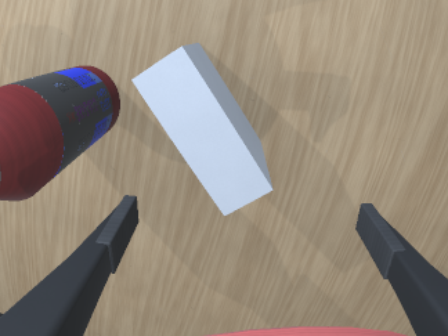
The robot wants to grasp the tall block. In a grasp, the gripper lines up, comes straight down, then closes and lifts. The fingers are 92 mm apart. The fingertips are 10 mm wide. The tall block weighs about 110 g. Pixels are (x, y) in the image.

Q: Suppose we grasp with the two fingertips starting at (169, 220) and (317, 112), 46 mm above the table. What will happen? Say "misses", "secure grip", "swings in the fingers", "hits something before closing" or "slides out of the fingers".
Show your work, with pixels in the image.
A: Way in: clear.
The fingers overlap it by 24 mm from their tips.
Width at the pads: 25 mm
Once gripped, the pads press on it head-on.
Weight: about 110 g
Center of mass: (209, 116), 28 mm horizontally from the middle of where it's gripped
The pads can hold that.
Answer: secure grip
